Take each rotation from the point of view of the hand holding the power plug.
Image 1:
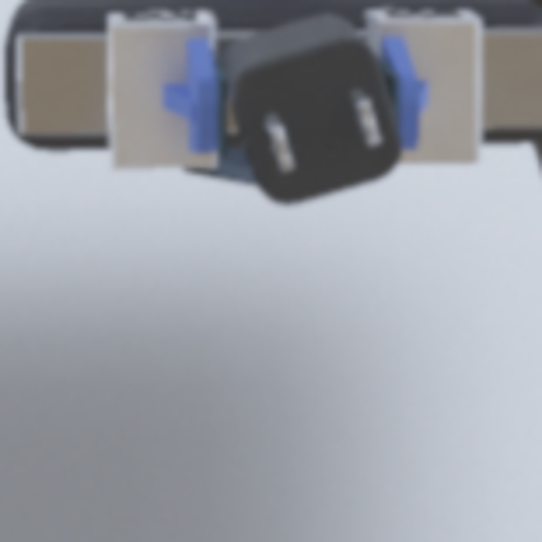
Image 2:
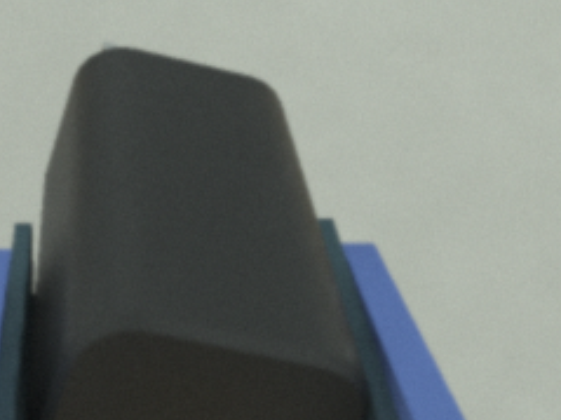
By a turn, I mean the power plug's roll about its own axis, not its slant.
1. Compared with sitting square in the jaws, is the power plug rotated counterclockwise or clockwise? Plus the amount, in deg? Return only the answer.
16° clockwise
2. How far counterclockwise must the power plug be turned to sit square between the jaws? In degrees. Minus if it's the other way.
16
